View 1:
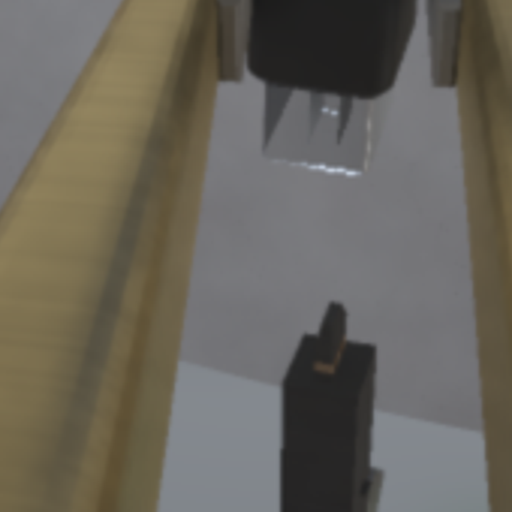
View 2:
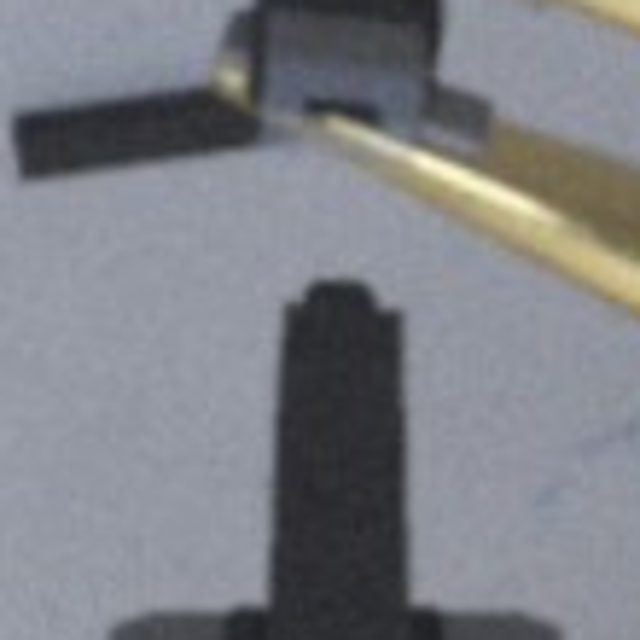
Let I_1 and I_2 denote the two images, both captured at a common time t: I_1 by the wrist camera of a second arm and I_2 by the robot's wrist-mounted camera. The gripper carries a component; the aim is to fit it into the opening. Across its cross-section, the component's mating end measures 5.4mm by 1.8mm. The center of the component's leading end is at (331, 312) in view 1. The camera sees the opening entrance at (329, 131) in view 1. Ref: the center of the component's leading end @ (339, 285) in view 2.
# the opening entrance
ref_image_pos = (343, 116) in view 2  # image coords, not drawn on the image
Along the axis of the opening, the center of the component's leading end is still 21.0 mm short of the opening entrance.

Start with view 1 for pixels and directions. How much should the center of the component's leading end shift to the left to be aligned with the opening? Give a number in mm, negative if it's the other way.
+1

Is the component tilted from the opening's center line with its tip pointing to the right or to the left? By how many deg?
2 deg left

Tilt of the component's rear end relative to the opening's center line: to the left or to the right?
Right
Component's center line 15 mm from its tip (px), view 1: (328, 420)
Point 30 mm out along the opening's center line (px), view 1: (314, 377)
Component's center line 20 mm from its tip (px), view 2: (337, 475)
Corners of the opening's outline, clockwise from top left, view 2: (307, 98), (384, 106), (379, 133), (303, 125)
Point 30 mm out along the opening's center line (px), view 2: (341, 349)
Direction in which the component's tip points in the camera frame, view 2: [0.00, -0.58, 0.82]
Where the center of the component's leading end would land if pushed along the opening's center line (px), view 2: (341, 129)
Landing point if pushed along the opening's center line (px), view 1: (343, 133)

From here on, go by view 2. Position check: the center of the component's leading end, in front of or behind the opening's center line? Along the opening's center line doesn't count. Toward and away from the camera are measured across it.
Behind

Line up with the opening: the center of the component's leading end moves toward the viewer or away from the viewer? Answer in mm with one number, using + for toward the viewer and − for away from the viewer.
+1

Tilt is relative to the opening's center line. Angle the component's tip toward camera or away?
away
